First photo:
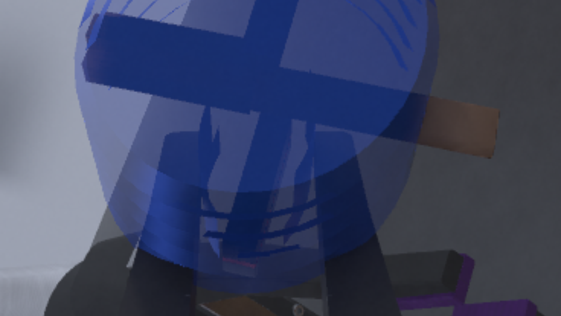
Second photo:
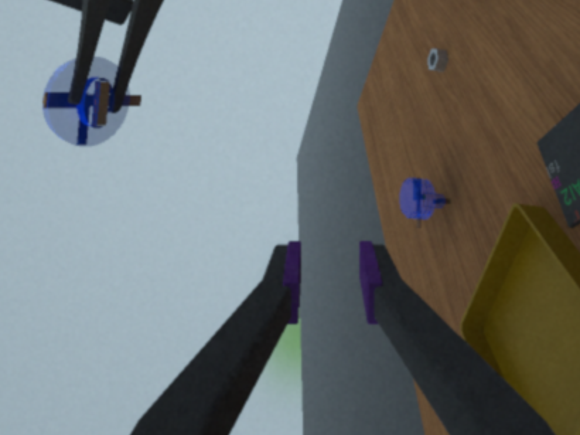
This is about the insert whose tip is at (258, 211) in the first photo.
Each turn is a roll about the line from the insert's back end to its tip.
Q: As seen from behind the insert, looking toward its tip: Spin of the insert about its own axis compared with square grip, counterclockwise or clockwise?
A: clockwise
